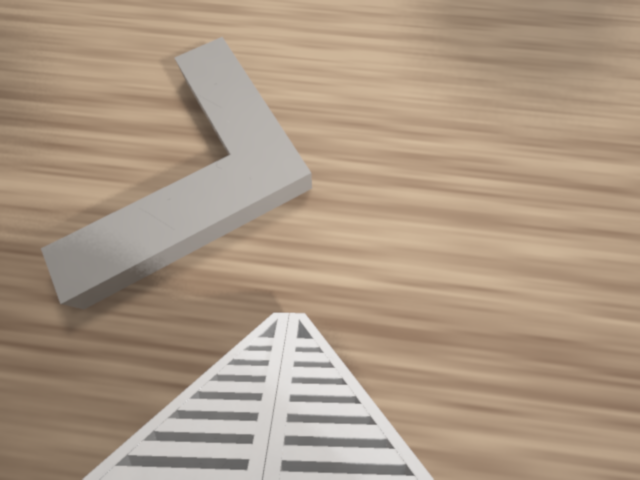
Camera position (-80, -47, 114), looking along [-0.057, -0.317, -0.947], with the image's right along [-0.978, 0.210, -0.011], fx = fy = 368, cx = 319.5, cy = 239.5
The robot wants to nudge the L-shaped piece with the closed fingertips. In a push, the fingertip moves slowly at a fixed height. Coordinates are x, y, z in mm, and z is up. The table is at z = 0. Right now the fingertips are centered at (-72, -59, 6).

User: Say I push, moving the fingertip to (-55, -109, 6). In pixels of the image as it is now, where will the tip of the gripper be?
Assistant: (208, 185)

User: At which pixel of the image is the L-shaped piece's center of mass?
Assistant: (203, 171)

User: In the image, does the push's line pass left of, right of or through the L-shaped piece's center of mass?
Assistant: Through it

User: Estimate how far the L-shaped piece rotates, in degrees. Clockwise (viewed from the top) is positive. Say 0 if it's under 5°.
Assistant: 0

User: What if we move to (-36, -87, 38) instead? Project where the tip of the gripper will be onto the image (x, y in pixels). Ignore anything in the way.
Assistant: (93, 223)
